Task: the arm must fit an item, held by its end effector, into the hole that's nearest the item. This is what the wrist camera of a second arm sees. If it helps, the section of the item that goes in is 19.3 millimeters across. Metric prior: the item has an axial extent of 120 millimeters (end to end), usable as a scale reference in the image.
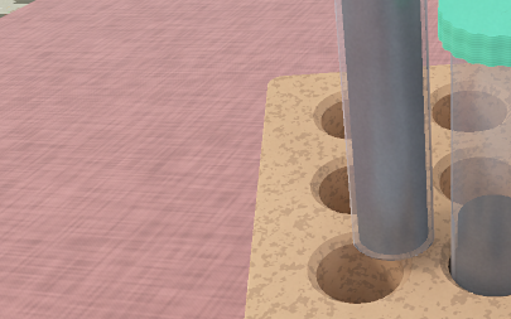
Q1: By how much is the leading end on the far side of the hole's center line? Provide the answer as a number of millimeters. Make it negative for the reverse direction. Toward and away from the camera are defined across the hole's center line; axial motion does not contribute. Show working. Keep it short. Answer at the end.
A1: Leading end at [393, 241], hole at [359, 266]
Gap along the axis ≈ 1.8 mm
Pushed straight in, it lands at [394, 247]
Its miss has a component of 16.5 px to the far side
Scale that way ≈ 2.87 px/mm
Offset = 16.5 / 2.87 = 5.7 mm
=> 5.7
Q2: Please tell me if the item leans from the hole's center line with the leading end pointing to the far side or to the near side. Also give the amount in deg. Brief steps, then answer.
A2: If it were straight, the item would be seen about 48° from end-on
It's seen about 59° from end-on
Its back end leans 59 - 48 = 11° to the far side, so its leading end points to the near side
=> 11° to the near side
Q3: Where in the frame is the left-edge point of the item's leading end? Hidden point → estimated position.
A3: [357, 243]
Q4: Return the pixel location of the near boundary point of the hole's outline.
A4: [360, 297]
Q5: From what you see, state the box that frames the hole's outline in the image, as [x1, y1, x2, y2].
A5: [315, 236, 403, 297]
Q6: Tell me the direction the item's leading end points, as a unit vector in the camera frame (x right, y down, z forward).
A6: [0.09, 0.85, 0.52]
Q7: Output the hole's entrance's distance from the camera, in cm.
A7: 24.1 cm
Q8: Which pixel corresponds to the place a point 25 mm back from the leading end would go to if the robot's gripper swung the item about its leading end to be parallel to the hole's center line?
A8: [389, 158]
